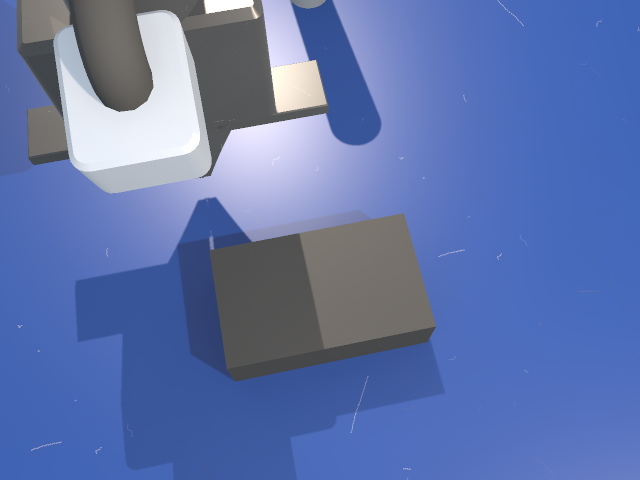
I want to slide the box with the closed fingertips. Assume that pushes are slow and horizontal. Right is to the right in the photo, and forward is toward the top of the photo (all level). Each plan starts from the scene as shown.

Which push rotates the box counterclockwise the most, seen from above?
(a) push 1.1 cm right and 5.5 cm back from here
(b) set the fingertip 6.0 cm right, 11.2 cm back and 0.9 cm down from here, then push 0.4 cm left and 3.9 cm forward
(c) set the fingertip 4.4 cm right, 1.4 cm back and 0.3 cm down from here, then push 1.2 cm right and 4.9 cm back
(a)
